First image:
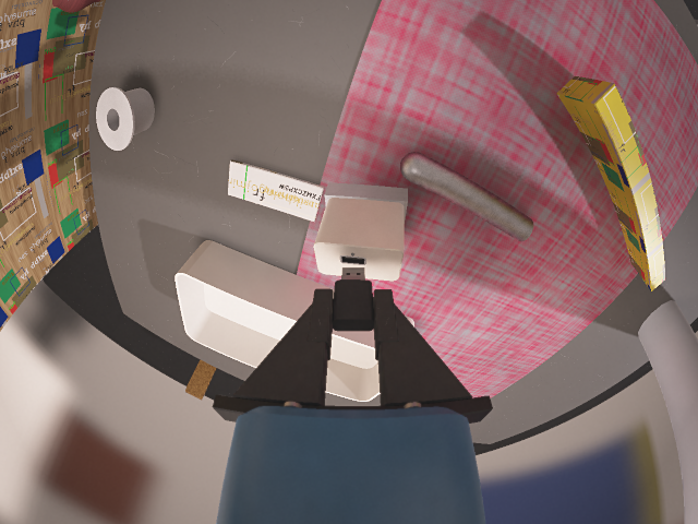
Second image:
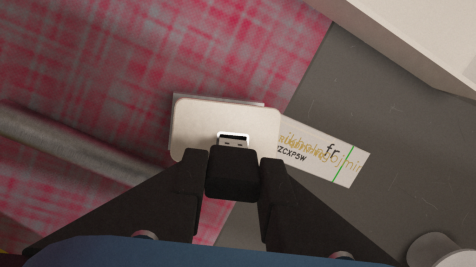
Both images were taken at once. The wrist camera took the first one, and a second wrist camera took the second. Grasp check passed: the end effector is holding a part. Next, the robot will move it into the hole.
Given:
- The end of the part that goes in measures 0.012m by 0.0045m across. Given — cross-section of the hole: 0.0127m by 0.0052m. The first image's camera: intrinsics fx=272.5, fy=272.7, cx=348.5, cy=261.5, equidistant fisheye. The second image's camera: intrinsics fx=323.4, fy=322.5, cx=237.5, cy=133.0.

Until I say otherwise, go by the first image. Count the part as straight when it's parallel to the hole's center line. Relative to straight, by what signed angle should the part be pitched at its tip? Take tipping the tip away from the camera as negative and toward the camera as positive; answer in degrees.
+16°
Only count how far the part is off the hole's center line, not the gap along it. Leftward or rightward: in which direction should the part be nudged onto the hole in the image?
Leftward
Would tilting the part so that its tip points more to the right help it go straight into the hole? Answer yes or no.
yes
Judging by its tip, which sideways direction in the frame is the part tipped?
Left
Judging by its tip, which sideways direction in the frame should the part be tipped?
Right
